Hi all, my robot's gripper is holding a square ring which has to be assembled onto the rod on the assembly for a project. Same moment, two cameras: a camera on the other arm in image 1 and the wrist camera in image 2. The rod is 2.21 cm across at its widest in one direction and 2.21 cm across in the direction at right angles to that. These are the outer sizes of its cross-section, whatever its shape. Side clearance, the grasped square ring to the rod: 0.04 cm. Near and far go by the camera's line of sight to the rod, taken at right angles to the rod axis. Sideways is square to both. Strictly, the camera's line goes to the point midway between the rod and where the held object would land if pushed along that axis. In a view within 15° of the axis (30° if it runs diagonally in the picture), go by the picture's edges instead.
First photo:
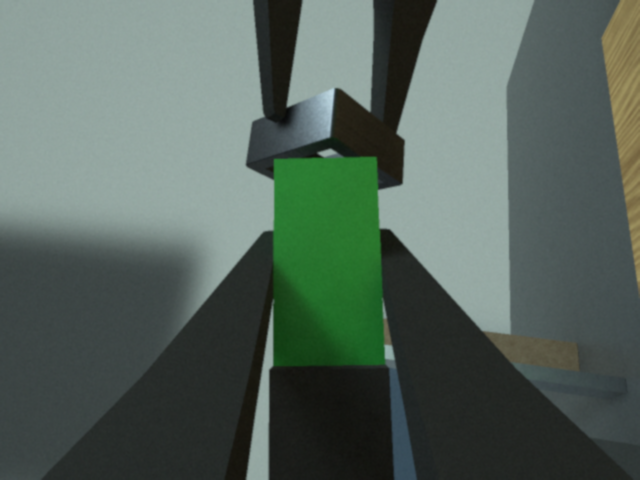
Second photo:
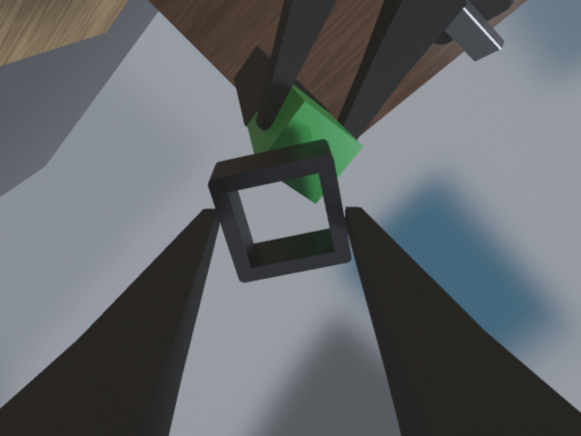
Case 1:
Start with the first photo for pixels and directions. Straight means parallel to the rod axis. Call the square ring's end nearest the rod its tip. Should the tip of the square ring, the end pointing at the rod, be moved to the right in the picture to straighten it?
Yes
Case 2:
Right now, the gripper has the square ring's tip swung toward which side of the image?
Left
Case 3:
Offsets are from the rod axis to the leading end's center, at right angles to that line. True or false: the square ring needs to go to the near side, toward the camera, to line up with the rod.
True
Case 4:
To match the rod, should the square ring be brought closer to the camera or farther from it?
Closer
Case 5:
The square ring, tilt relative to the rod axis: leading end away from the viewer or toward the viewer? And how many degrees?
Toward, 5 degrees
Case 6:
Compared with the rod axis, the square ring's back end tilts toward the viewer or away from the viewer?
Away
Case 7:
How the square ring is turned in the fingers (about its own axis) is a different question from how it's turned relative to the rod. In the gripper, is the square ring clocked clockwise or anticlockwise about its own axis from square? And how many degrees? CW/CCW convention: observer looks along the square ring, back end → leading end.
Anticlockwise, 12 degrees
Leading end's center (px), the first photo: (324, 175)
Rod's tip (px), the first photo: (325, 174)
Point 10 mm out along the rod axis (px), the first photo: (324, 135)
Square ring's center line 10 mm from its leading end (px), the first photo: (327, 142)
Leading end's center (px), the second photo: (282, 201)
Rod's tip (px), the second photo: (310, 155)
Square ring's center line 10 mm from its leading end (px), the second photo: (283, 217)
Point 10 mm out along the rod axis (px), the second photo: (318, 168)
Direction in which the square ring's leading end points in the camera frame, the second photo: [-0.02, -0.44, 0.90]
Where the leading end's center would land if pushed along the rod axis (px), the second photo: (280, 194)
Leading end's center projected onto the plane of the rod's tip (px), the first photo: (325, 192)
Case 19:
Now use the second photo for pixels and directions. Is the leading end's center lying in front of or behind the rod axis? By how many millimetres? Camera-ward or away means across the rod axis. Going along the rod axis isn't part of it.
Behind, 7.3 mm
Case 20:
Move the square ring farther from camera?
No
